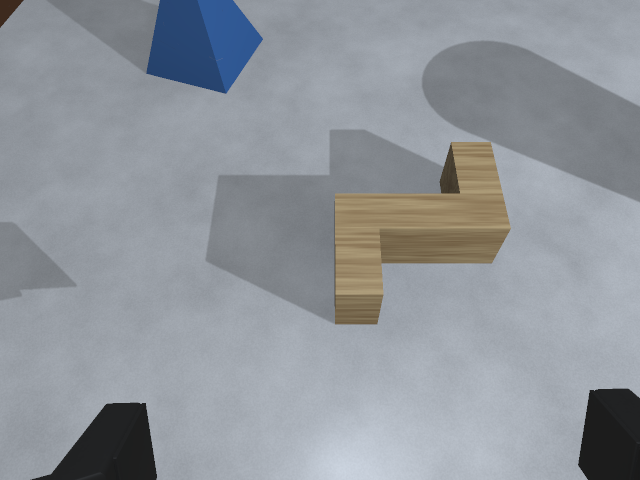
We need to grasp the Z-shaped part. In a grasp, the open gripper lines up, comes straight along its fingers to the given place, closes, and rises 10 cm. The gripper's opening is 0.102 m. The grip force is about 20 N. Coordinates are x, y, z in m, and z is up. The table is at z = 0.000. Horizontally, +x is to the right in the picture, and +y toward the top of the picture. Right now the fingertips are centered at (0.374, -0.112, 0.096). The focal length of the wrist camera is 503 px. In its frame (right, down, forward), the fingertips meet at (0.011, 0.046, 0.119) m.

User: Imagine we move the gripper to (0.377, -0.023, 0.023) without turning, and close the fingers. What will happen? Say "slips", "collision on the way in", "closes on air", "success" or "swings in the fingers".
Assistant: success

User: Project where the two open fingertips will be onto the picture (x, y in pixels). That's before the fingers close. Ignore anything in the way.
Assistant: (241, 266) and (466, 259)
